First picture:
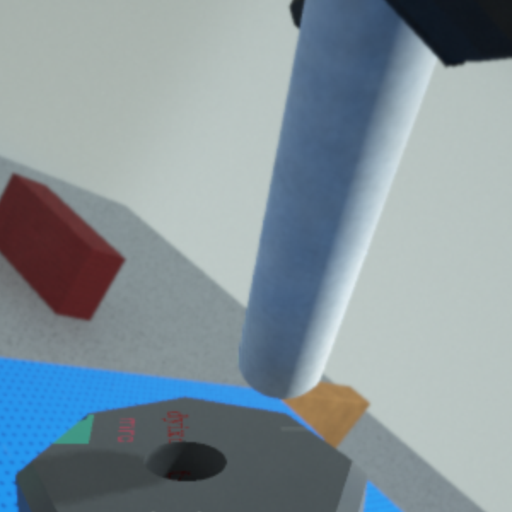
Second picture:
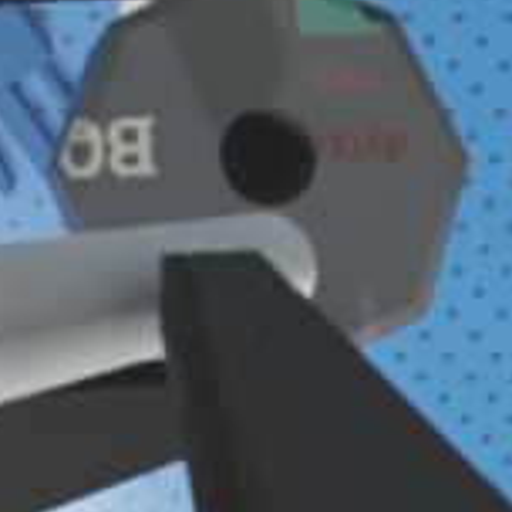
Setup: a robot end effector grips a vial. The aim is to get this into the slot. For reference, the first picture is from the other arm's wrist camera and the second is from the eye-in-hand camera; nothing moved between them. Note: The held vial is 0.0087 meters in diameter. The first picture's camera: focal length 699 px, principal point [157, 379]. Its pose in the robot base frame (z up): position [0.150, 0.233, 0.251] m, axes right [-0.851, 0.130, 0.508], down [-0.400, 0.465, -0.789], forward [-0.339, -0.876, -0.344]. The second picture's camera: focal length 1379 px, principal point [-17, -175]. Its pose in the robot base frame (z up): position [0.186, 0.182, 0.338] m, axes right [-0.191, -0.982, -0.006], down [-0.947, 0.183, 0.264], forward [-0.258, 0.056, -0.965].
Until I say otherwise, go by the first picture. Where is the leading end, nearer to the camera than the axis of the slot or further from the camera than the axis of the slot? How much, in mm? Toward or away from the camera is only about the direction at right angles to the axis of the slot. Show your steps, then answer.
Leading end at [278, 367], slot at [185, 460]
Gap along the axis ≈ 12.5 mm
Pushed straight in, it lands at [270, 473]
Its miss has a component of 8.6 px nearer to the camera
Scale that way ≈ 4.36 px/mm
Offset = 8.6 / 4.36 = 2.0 mm
Answer: 2.0 mm nearer
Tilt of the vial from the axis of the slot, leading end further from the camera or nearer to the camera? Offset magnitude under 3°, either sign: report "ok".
Further
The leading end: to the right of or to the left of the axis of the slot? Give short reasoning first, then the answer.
Leading end at [278, 367], slot at [185, 460]
Gap along the axis ≈ 12.5 mm
Pushed straight in, it lands at [270, 473]
Its miss has a component of 86.1 px to the right
Scale that way ≈ 8.98 px/mm
Offset = 86.1 / 8.98 = 9.6 mm
Answer: Right
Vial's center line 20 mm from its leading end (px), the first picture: [319, 219]
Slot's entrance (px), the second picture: [268, 156]
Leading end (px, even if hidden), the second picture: [271, 264]
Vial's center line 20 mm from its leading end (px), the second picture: [171, 284]
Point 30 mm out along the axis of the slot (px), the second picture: [347, 142]
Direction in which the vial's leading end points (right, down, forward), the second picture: [0.54, 0.18, 0.82]
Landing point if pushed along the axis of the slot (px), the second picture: [244, 258]
